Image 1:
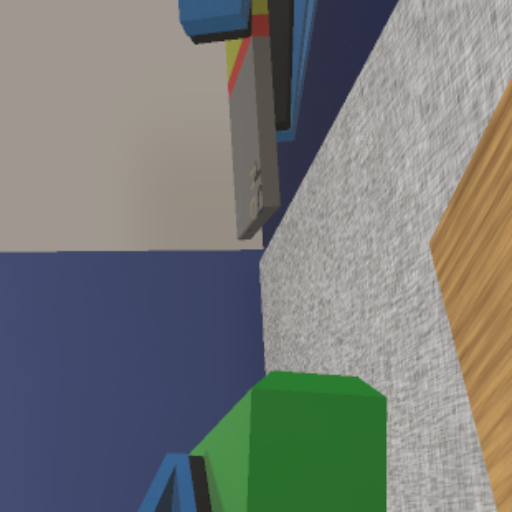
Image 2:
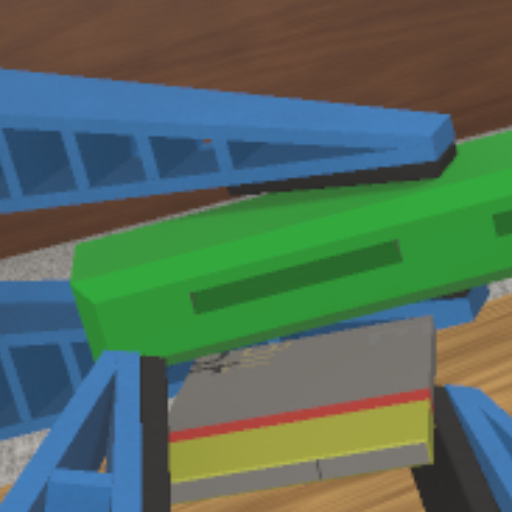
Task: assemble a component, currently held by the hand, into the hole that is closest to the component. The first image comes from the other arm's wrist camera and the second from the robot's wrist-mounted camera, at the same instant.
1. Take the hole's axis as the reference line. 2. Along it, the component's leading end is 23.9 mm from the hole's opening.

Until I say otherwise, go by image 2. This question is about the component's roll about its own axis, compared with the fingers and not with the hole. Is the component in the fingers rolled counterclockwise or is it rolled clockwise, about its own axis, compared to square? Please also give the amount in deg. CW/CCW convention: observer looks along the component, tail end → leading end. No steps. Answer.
counterclockwise, 21°

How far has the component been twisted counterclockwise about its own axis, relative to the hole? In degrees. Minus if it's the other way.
-1

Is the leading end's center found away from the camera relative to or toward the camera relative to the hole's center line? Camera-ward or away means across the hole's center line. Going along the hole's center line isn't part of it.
toward

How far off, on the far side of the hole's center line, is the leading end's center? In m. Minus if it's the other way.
-0.0019

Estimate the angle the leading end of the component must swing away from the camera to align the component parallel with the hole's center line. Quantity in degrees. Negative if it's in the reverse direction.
-7

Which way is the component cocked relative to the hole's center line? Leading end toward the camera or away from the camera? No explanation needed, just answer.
away
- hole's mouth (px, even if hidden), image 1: [264, 405]
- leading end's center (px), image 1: [256, 225]
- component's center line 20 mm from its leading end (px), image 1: [247, 77]
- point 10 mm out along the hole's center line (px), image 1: [267, 328]
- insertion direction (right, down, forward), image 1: [-0.06, 0.97, -0.23]
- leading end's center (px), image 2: [314, 345]
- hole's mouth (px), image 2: [296, 277]
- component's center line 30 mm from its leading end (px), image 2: [281, 466]
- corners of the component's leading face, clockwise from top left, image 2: [196, 356], [432, 313], [436, 334], [201, 376]
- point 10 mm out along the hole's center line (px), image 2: [304, 310]
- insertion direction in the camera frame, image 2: [-0.03, -0.30, 0.95]
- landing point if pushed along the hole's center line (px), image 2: [292, 262]
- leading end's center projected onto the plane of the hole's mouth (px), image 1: [249, 404]
